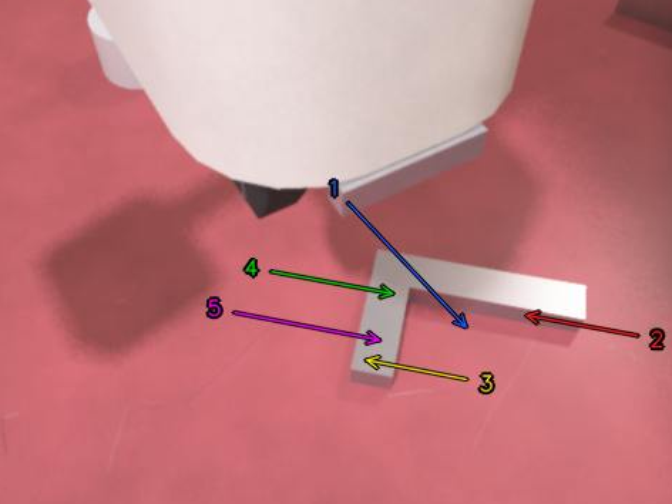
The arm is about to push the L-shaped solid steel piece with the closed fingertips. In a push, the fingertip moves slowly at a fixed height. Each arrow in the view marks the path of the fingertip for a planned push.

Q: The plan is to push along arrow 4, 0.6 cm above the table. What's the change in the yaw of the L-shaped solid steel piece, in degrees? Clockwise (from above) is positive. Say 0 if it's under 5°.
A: 0
